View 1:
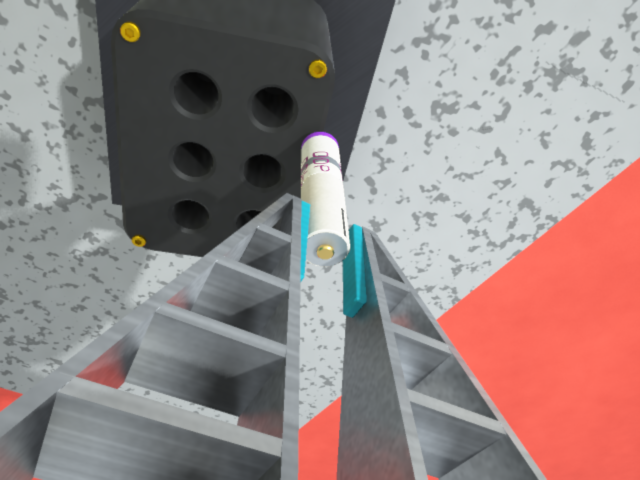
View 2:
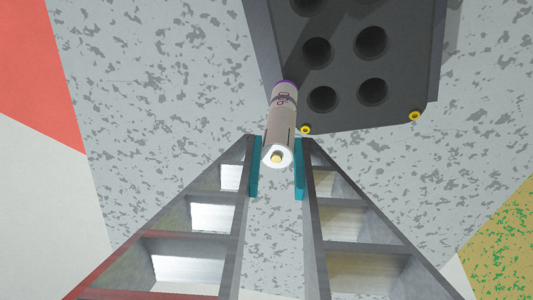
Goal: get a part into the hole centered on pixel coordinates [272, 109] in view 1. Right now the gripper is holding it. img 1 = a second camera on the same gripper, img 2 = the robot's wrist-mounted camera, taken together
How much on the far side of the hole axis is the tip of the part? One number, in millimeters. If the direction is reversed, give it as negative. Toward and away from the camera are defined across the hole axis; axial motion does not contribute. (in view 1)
10
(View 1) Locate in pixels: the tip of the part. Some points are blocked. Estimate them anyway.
(319, 148)
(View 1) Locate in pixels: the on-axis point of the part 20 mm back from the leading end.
(321, 186)
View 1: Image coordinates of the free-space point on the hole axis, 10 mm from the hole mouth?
(270, 126)
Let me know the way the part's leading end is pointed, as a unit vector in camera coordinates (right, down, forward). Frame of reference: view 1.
[-0.01, -0.63, 0.78]
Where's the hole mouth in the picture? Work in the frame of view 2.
(323, 99)
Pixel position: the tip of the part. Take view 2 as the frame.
(285, 90)
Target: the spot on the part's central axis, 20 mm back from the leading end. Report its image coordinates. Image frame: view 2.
(281, 115)
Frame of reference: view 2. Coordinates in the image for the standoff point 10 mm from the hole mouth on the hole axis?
(323, 111)
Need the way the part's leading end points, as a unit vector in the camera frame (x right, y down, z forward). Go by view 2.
[0.11, -0.61, 0.78]
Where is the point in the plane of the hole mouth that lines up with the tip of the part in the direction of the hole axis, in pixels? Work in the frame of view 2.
(285, 88)
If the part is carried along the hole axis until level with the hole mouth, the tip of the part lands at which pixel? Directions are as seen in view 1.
(319, 144)
